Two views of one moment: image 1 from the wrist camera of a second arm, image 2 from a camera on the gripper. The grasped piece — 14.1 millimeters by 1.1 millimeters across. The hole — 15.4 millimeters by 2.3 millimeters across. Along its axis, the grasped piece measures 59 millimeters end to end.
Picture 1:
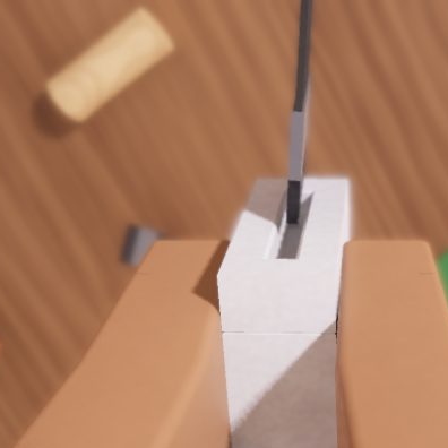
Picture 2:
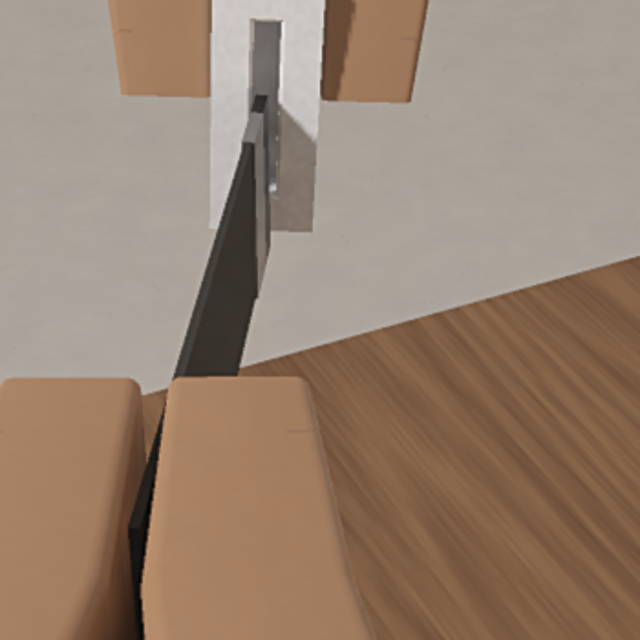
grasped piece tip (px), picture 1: [296, 196]
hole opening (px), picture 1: [290, 221]
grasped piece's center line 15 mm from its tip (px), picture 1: [305, 34]
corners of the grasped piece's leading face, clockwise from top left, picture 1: [294, 171], [305, 172], [298, 224], [285, 223]
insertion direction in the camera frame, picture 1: [0.00, 0.90, 0.44]
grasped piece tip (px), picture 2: [263, 172]
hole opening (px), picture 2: [264, 112]
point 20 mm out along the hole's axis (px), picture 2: [260, 211]
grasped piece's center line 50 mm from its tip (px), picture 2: [170, 525]
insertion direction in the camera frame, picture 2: [-0.01, -0.55, 0.83]
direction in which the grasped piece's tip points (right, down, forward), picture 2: [0.08, -0.57, 0.82]
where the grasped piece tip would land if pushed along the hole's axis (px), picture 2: [263, 170]
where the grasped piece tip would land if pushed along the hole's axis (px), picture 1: [296, 199]
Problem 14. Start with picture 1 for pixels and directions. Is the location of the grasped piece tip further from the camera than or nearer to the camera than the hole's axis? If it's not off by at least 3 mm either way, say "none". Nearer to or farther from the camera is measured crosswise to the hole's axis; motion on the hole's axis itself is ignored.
further
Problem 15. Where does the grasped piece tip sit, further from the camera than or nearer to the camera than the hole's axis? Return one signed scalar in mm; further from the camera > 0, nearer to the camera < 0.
5.3
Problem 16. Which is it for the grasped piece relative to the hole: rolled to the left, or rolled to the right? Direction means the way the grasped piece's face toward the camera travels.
right
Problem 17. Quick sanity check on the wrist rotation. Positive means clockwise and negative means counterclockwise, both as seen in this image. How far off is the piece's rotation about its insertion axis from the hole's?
-3°
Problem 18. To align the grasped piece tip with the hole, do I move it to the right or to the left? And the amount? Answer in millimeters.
left, 0.6 mm
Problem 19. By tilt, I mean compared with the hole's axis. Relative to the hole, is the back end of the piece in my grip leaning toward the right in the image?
Yes
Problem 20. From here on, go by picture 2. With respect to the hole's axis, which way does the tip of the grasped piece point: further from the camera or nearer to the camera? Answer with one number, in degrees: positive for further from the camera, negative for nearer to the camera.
-1
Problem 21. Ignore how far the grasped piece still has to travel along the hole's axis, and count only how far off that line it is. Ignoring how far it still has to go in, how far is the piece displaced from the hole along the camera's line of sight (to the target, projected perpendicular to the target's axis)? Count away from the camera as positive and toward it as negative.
+5.4 mm
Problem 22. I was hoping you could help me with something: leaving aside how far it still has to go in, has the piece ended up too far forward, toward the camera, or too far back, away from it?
back
